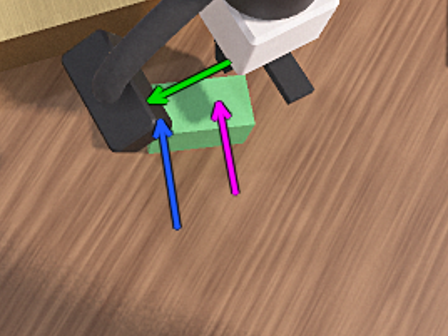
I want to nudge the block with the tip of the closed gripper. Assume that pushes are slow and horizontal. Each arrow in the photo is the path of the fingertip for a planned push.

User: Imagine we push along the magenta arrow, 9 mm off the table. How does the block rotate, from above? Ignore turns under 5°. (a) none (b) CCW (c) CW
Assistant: b
